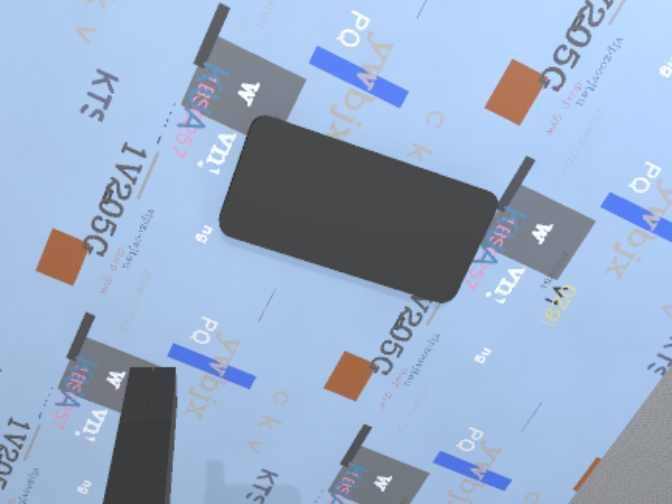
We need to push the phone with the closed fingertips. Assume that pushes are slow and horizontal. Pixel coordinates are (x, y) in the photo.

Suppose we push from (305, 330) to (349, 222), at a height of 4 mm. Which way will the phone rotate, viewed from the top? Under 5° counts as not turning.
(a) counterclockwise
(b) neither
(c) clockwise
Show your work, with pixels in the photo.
In the photo, it goes mostly up.
The center of mass is at (356, 212).
The push's line passes through the center of mass.
Pushing up, through the center of mass, slides it with almost no turn.
Answer: b
